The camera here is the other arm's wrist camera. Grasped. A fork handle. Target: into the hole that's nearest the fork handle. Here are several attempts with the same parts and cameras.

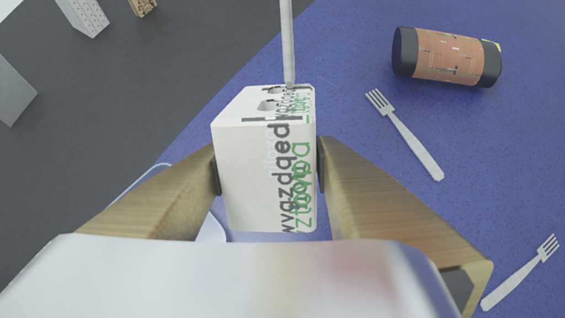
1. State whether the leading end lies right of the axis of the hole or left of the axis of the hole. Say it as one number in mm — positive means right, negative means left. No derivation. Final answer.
7

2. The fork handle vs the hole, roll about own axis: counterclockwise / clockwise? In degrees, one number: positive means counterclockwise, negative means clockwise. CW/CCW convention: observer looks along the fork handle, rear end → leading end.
0.0

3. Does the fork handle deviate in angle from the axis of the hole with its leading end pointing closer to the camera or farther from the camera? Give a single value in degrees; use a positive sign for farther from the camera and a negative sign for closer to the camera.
-2.0

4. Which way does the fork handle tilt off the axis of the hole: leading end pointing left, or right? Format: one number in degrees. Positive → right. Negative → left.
-0.5

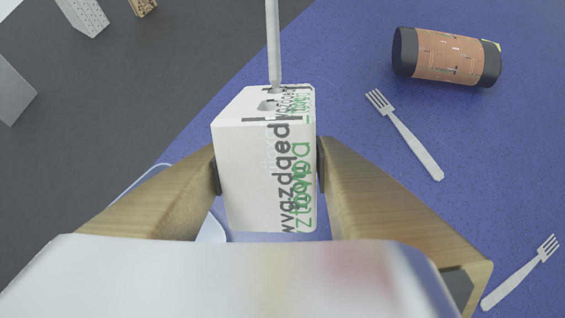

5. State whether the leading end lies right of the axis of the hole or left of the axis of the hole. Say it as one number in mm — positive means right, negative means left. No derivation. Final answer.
-1

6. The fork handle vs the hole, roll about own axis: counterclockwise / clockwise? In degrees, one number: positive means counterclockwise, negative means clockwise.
-0.5

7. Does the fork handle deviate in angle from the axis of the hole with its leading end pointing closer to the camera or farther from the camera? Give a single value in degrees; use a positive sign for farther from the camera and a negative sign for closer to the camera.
-8.3

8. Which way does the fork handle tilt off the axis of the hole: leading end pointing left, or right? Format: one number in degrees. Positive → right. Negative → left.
-1.3

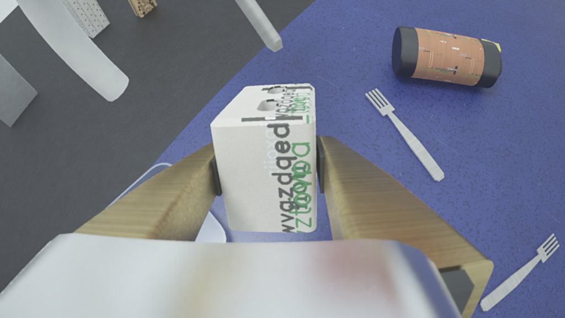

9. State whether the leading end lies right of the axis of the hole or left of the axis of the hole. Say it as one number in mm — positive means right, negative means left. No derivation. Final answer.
2

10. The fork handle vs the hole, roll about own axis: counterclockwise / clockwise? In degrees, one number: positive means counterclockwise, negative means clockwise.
26.3

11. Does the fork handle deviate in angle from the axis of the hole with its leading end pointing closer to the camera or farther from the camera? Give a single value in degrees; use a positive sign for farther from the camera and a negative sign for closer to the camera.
-3.4

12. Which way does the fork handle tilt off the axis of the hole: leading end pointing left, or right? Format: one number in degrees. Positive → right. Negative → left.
29.2

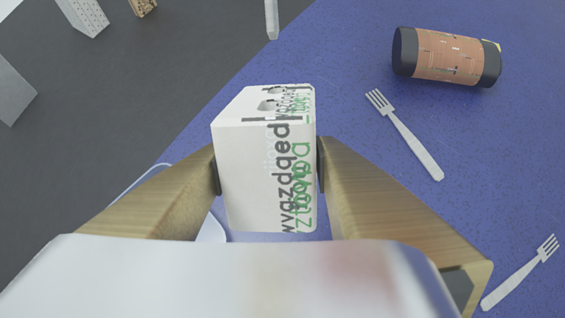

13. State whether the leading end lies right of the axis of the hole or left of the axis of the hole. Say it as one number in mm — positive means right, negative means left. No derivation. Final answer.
0

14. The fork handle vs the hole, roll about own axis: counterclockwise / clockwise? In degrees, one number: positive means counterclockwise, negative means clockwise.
0.0

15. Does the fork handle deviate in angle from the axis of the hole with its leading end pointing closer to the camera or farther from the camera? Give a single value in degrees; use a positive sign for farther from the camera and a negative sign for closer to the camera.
0.0

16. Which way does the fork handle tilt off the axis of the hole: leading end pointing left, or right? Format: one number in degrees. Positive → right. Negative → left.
0.0

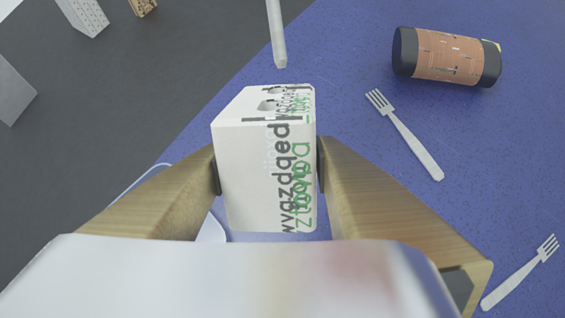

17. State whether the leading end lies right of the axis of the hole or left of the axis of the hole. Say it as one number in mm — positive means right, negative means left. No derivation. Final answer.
3

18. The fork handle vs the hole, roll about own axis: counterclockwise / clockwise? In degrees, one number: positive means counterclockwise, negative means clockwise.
16.6

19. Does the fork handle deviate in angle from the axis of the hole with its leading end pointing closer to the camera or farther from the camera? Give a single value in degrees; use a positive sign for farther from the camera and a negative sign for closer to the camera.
-7.9

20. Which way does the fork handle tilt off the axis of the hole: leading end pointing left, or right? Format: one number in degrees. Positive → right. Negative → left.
3.8

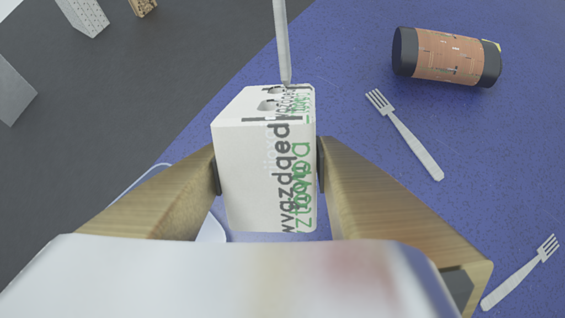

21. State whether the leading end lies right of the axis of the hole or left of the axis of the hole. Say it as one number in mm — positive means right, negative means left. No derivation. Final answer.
5

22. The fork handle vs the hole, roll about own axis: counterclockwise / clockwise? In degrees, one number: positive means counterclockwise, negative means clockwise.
-0.8

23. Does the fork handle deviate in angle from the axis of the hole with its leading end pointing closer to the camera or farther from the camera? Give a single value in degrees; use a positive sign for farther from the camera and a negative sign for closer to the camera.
5.9

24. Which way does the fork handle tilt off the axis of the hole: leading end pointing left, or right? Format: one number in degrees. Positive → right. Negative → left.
2.0

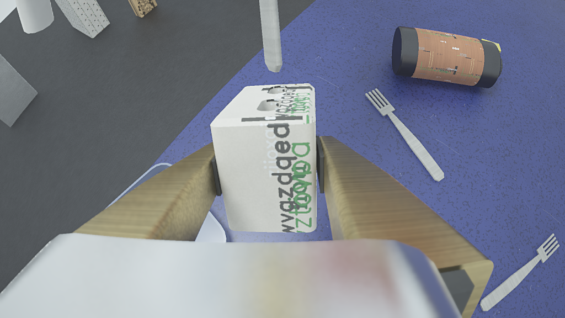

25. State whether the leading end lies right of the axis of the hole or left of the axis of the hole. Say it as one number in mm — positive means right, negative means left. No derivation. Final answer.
-1

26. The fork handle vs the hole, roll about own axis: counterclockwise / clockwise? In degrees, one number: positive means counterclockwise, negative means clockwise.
32.0

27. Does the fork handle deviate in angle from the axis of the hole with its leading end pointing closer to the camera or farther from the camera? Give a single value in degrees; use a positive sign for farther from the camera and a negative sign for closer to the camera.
3.7

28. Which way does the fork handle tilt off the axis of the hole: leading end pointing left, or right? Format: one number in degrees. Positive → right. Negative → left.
0.7

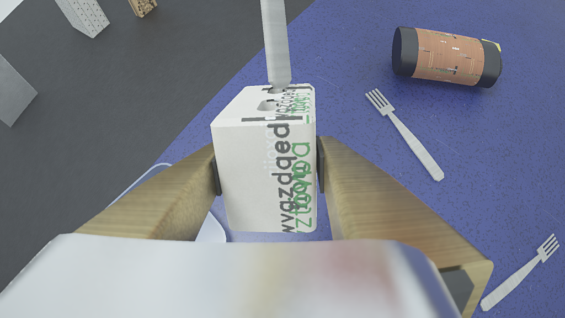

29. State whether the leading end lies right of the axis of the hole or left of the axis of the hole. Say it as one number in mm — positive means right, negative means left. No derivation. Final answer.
2

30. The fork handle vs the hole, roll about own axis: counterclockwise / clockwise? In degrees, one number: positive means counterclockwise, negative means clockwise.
-37.0

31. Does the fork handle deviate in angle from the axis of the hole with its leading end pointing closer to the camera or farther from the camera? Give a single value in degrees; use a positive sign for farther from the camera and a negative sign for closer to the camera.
-9.1

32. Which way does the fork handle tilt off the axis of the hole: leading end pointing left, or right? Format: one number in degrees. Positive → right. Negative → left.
1.6
